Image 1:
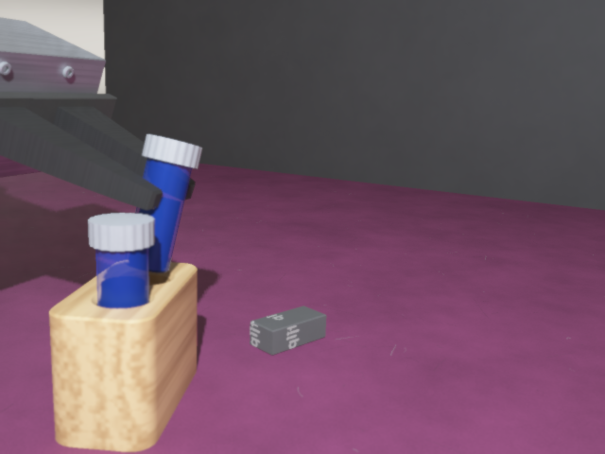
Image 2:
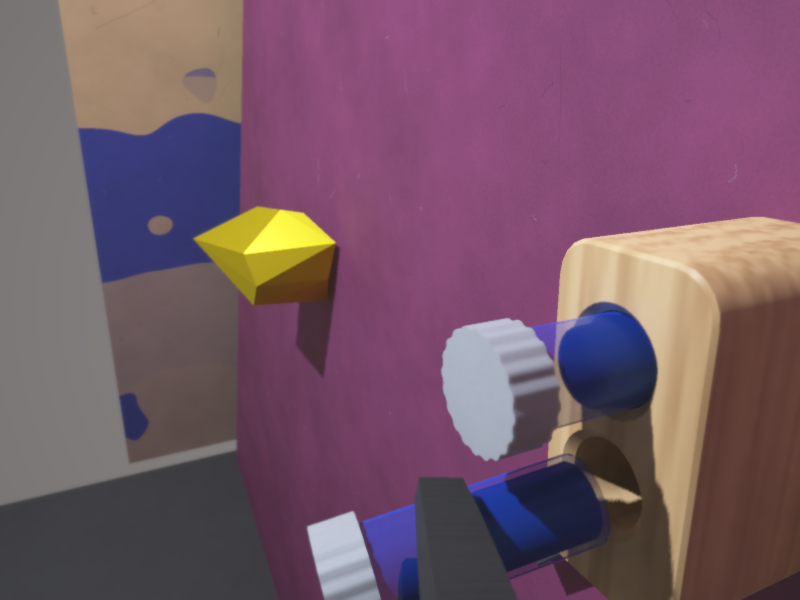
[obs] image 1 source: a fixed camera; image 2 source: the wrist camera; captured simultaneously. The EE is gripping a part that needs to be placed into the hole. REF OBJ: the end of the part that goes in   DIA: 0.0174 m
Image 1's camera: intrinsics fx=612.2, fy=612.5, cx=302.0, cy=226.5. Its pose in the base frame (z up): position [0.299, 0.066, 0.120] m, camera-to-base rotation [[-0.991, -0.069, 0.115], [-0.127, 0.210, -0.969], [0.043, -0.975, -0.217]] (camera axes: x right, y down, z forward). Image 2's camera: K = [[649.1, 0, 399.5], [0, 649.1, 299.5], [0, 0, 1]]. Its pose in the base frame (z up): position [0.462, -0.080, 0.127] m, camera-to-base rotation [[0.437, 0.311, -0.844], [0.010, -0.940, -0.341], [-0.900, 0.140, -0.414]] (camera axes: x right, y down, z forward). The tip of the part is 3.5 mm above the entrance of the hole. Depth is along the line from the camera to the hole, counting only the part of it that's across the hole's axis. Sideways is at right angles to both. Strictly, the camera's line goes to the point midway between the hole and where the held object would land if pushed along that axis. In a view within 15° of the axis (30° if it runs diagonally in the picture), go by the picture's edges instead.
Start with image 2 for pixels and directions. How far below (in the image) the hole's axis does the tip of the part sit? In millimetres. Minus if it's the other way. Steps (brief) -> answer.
Leading end at (586, 496), hole at (599, 485)
Gap along the axis ≈ 3.5 mm
Pushed straight in, it lands at (600, 491)
Its miss has a component of 6.7 px toward the bottom of the picture
Scale that way ≈ 5.63 px/mm
Offset = 6.7 / 5.63 = 1.2 mm
Final answer: 1.2
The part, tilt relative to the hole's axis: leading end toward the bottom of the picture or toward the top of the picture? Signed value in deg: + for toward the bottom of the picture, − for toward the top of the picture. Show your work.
Leading end at (586, 496)
50 mm back along its center line: (328, 588)
If it were straight, that would be at (336, 582)
The difference has a component of 4.4 px toward the bottom of the picture
At about 6.55 px/mm, that's 4.4 / 6.55 = 0.7 mm
Its rear end leans asin(0.7 / 50) = 1° that way, so its leading end points toward the top of the picture
Final answer: -1
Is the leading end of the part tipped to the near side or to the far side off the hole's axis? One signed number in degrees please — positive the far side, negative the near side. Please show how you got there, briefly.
If it were straight, the part would be seen about 54° from end-on
It's seen about 69° from end-on
Its rear end leans 69 - 54 = 15° to the far side, so its leading end points to the near side
Final answer: -15
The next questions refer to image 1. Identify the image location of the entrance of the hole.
(147, 277)
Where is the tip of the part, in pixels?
(146, 267)
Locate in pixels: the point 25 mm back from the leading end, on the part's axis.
(160, 205)
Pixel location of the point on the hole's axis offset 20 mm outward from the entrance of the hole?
(146, 227)
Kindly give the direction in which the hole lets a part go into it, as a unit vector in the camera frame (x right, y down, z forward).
[-0.04, 0.98, 0.22]
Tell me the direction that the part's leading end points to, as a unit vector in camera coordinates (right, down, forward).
[-0.23, 0.97, 0.05]
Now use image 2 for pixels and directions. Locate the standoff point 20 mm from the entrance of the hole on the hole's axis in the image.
(511, 514)
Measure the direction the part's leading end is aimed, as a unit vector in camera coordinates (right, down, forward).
[0.95, -0.26, 0.20]
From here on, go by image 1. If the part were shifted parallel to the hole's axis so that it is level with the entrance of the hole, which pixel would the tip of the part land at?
(146, 276)
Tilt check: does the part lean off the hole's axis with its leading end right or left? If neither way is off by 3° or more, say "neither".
Left
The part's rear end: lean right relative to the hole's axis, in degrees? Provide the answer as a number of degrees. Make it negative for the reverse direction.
13
